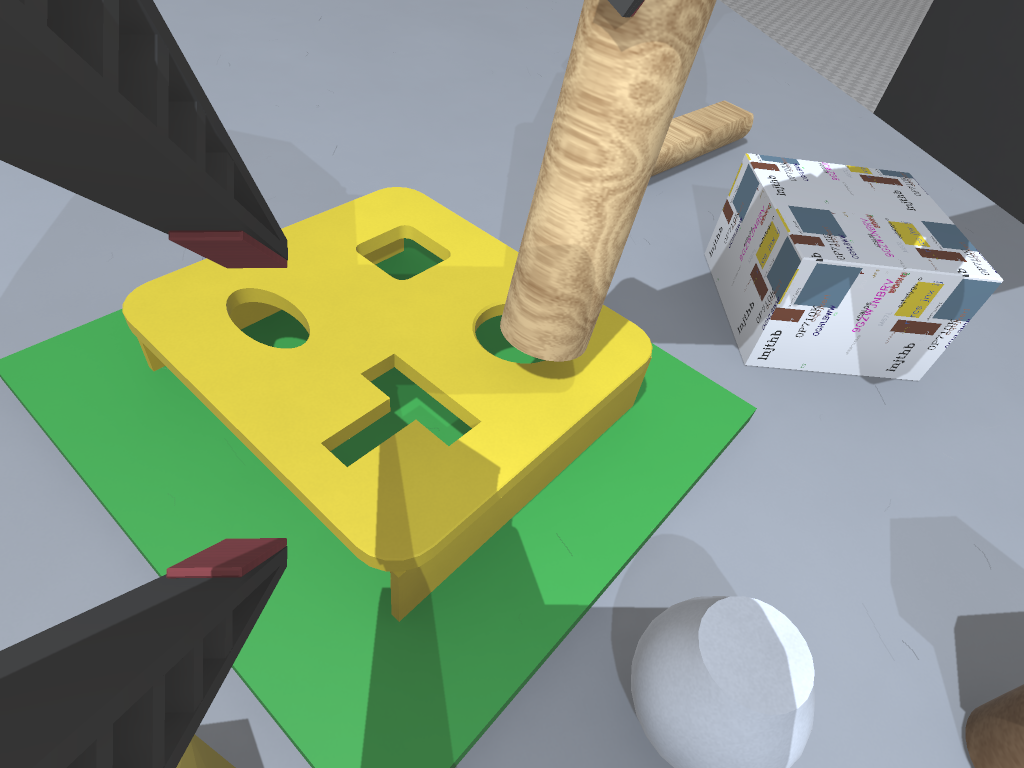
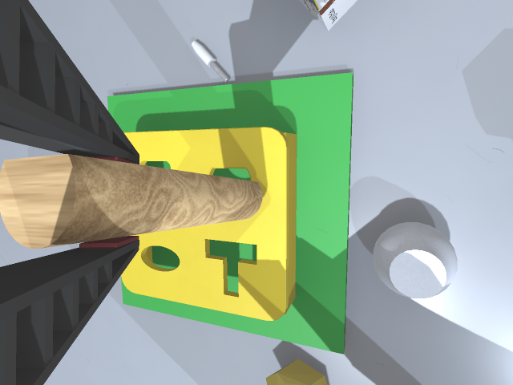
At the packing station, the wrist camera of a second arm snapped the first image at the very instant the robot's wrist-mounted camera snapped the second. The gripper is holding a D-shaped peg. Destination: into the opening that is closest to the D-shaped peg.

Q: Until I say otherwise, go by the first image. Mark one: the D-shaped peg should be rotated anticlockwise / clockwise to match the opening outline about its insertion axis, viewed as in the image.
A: clockwise
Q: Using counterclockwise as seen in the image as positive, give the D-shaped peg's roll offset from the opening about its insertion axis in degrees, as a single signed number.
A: 3
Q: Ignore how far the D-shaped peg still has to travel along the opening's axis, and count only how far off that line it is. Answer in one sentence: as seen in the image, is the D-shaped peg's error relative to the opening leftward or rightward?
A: Its error is rightward.
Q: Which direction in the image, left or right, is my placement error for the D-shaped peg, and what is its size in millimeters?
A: Right, 7.6 mm
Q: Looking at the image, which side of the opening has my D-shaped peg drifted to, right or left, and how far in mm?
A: Right, 7.6 mm
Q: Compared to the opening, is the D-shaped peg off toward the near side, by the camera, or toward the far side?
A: Toward the near side, 12.0 mm.
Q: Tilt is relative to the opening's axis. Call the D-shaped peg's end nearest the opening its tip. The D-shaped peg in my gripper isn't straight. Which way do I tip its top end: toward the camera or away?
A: Toward the camera.
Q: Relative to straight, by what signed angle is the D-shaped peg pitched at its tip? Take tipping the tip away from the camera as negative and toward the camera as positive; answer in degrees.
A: +8°
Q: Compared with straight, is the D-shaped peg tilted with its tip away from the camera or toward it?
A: It's tilted with its tip toward the camera.
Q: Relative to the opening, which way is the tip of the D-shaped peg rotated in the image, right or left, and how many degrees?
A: Left, 5 degrees
